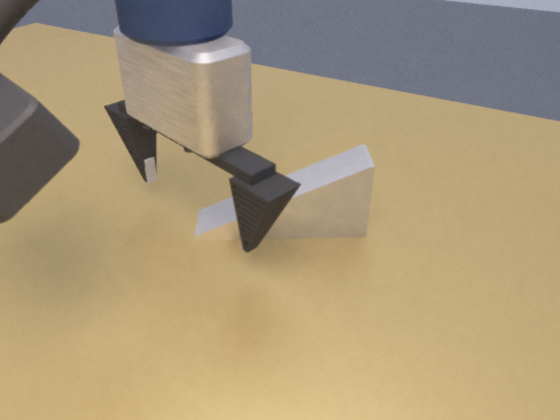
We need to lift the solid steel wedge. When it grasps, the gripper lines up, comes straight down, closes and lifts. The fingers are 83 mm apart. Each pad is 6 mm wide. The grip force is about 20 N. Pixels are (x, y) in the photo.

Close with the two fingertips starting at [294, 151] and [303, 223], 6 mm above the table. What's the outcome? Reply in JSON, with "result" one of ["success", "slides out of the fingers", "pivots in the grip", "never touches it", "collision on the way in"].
{"result": "collision on the way in"}
